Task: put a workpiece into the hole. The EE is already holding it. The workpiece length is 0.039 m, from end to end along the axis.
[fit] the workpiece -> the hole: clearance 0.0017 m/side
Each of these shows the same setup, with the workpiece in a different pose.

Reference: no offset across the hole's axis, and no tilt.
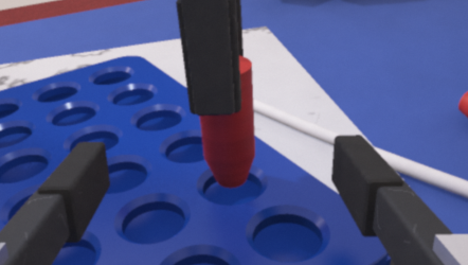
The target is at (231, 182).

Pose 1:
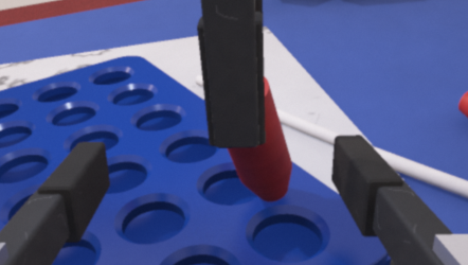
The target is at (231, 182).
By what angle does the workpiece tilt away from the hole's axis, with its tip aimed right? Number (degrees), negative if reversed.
13
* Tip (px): (272, 189)

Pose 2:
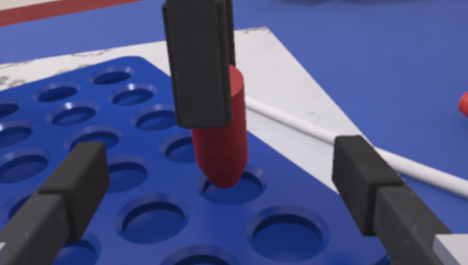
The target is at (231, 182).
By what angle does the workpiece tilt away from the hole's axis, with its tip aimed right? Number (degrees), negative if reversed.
1
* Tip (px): (224, 177)

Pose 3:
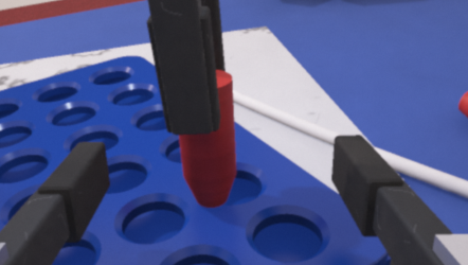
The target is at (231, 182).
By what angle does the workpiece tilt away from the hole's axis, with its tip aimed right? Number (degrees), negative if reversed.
-1
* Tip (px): (211, 198)

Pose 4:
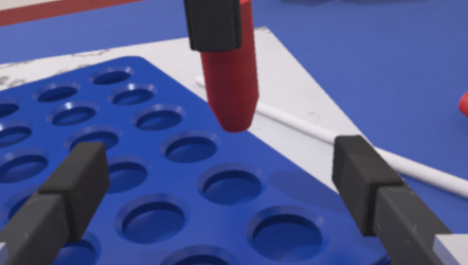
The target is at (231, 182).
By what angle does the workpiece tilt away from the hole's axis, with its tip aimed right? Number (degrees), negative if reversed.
3
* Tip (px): (236, 125)

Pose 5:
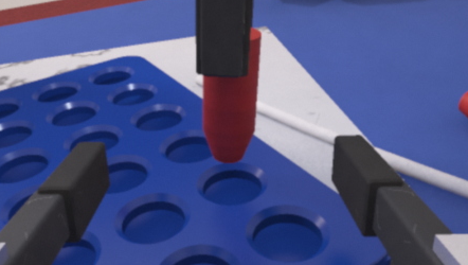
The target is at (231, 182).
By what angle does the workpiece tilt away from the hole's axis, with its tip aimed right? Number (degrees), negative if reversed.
-6
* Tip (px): (228, 155)

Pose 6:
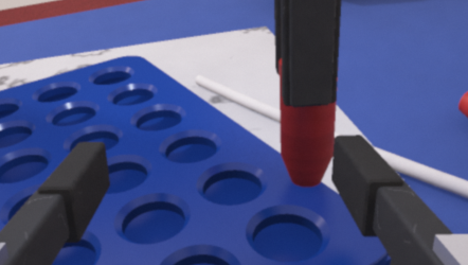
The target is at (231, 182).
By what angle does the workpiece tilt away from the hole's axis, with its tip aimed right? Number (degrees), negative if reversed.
1
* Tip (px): (306, 178)

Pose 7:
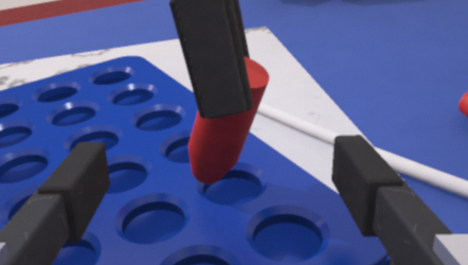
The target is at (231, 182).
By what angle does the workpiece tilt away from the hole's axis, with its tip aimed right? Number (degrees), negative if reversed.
-19
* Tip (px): (206, 173)
